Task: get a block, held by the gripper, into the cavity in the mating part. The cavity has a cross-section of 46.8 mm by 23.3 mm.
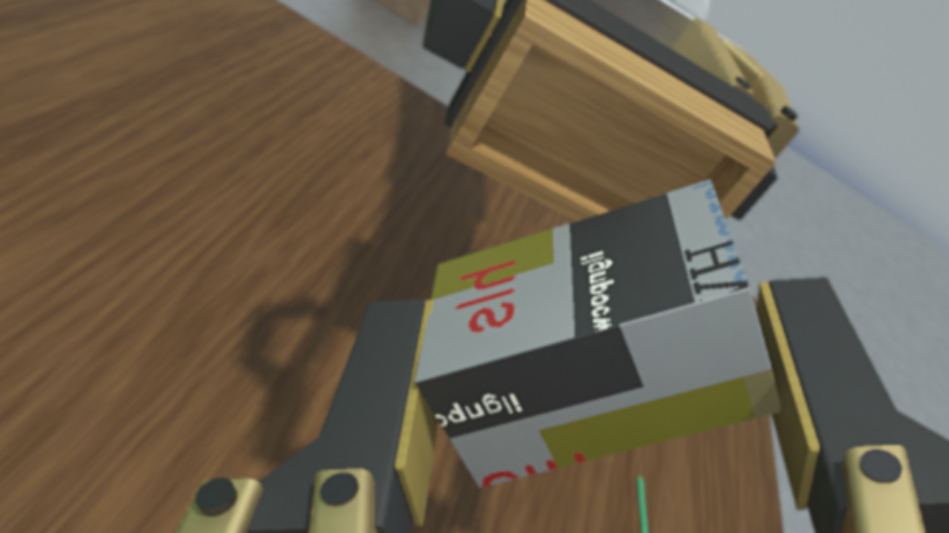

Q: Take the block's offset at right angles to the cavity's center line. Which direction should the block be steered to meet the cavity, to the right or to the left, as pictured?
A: It should be steered to the right.
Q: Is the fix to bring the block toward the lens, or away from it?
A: Toward the lens, 8.2 mm.
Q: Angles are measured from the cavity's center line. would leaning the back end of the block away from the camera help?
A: yes
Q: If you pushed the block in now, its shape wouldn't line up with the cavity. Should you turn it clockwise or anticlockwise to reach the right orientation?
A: Turn it clockwise.
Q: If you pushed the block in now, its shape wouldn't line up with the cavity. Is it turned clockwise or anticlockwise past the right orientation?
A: It's turned anticlockwise past it.
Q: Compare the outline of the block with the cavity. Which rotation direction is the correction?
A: Clockwise
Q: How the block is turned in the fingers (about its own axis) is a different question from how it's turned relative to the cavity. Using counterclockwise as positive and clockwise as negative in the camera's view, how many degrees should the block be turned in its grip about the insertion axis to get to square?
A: -15°
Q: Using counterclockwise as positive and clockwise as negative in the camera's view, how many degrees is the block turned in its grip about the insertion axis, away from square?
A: +15°
